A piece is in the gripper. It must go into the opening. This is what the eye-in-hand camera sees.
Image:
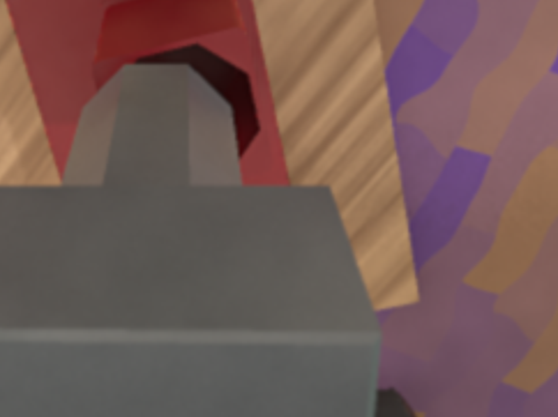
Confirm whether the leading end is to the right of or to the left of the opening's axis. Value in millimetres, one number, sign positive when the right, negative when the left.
-7.3
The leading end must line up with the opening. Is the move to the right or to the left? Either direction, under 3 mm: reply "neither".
Right
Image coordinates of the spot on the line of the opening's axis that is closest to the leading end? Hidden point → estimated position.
[184, 128]
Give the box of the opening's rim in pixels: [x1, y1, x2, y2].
[109, 45, 259, 187]
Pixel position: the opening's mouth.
[184, 118]
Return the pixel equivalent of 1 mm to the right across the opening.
3.8
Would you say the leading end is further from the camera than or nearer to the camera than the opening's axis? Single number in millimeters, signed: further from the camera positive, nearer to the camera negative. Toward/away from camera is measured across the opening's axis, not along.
1.8
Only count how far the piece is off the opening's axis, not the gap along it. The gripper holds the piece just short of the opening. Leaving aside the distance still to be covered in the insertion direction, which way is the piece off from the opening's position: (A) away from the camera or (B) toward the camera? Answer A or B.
A
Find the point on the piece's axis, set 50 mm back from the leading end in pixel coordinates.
[151, 212]
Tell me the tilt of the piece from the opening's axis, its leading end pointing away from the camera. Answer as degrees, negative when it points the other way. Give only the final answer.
1
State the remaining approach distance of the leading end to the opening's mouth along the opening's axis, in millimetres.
7.7 mm
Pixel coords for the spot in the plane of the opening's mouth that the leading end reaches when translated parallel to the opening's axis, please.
[156, 125]
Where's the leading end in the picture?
[156, 135]
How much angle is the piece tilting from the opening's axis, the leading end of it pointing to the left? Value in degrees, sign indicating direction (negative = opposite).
-1
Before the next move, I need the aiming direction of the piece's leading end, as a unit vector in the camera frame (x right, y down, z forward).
[0.06, -0.42, 0.90]
